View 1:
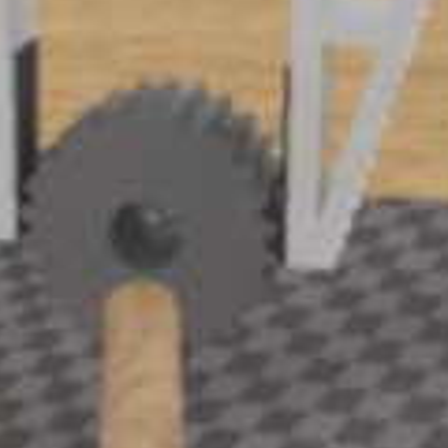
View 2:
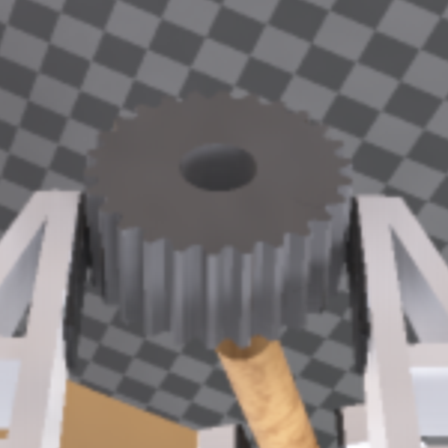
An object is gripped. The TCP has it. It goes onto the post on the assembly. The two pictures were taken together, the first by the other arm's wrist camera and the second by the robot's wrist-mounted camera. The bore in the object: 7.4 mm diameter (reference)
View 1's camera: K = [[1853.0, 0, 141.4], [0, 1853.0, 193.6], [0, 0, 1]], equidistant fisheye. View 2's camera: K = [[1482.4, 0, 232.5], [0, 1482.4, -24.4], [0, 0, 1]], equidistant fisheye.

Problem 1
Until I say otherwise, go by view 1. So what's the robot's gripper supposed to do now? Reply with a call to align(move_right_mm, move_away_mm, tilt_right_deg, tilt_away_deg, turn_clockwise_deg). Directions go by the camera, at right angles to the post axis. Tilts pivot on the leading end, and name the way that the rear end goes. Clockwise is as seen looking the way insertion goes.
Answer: align(-0.4, -0.1, -14, -11, 0)
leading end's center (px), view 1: (145, 236)
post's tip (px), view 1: (141, 312)
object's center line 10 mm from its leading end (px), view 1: (169, 203)
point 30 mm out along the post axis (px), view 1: (141, 152)
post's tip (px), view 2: (243, 334)
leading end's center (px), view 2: (216, 259)
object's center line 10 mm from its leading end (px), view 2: (218, 181)
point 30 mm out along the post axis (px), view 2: (170, 154)
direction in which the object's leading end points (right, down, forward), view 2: [-0.02, 0.86, 0.51]
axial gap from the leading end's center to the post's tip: 13.4 mm
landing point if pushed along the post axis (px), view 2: (246, 332)
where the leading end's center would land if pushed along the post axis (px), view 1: (145, 313)

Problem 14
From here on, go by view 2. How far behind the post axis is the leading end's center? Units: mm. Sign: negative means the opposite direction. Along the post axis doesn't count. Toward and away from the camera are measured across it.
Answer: 0.0
